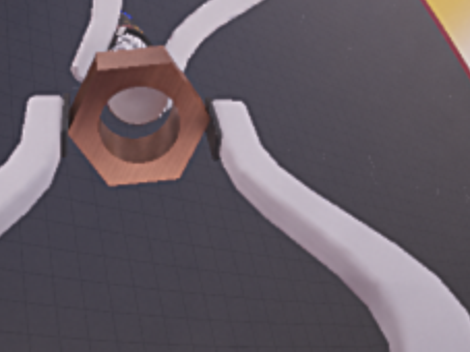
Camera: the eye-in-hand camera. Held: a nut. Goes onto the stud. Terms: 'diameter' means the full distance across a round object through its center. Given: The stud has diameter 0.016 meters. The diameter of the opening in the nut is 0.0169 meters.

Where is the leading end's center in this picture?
x=134, y=103

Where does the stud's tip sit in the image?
x=138, y=93

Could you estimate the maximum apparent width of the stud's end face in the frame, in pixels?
63 px

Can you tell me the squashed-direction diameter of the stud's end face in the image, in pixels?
61 px

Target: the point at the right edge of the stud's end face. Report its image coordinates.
x=169, y=93

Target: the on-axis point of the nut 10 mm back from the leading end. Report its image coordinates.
x=138, y=119

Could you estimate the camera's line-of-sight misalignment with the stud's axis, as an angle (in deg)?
12 degrees

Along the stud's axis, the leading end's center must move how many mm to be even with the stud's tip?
Can't tell exactly when looking along the axis: roughly 0 to 10 mm. A side view would settle it.

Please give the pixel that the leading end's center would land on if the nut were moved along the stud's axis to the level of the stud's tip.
x=133, y=99

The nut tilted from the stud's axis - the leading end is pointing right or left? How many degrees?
0 degrees

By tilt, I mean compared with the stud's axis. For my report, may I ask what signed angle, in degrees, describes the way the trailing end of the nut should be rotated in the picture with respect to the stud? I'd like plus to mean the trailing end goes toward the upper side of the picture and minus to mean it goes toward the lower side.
+8°

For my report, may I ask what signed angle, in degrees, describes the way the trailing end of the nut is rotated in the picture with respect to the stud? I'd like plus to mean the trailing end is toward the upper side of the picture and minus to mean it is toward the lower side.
-8°

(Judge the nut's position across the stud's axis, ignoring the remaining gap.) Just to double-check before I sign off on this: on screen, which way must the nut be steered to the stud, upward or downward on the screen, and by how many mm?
Upward, 1.4 mm

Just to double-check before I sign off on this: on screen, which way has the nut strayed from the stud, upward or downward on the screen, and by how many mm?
Downward, 1.4 mm
